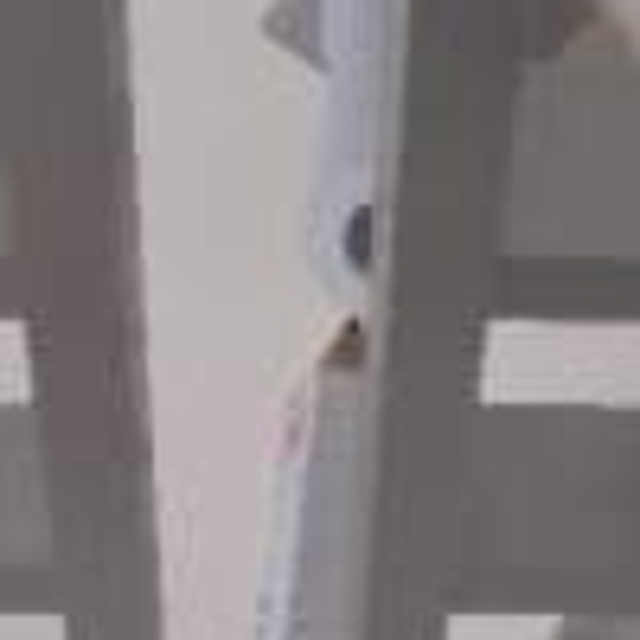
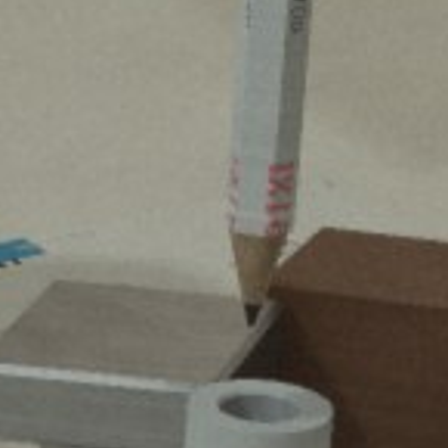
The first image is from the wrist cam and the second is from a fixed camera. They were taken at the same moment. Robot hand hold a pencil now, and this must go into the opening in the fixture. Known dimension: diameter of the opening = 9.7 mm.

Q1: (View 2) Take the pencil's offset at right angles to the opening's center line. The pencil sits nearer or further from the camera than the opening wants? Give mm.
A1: Nearer, 3 mm.
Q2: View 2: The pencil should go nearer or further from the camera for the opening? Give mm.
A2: Further, 3 mm.
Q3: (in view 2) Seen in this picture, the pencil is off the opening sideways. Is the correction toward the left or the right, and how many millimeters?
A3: Toward the right, 2 mm
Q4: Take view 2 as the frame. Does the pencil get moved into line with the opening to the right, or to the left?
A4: right
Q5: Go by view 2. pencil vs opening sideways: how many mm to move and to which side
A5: 2 mm, right
